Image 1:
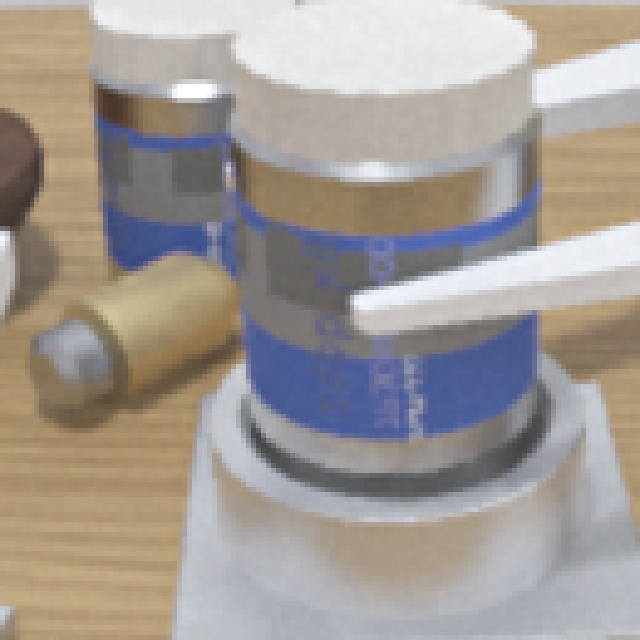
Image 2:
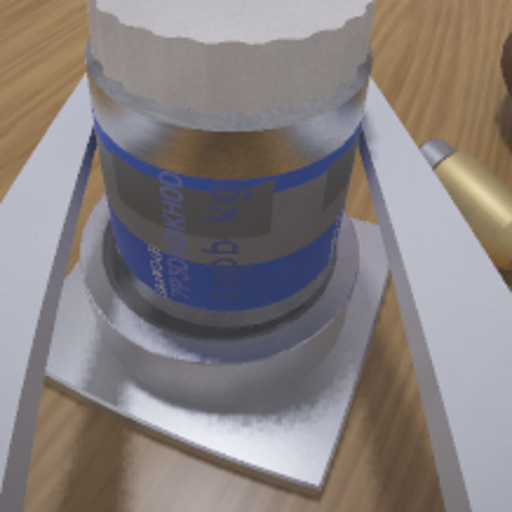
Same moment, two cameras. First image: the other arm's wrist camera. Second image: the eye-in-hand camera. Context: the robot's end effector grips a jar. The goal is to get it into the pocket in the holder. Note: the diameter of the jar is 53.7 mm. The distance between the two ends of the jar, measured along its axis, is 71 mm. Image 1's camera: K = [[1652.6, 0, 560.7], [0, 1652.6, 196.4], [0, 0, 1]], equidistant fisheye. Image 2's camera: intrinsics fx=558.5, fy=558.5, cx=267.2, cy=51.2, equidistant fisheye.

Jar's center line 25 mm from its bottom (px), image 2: (226, 167)
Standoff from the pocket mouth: 0 mm
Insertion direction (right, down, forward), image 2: [-0.05, 0.86, 0.51]
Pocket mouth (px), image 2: (219, 240)

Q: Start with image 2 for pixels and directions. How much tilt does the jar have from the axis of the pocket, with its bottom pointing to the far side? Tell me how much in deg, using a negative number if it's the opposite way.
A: 0
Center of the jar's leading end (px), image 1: (393, 402)
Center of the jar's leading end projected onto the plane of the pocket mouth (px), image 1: (393, 404)
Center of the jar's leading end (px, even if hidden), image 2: (225, 240)
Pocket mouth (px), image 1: (396, 408)
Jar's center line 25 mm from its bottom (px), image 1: (389, 283)

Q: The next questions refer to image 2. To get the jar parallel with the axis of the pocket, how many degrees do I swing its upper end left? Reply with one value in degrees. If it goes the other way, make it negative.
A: 0
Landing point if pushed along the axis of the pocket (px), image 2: (225, 240)
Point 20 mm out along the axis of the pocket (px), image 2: (218, 184)
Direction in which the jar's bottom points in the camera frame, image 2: [-0.06, 0.86, 0.51]

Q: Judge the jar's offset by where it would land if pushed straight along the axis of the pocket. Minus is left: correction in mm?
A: -2 mm

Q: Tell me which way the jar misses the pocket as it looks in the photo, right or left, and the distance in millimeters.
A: Right, 2 millimeters
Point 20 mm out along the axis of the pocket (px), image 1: (393, 314)
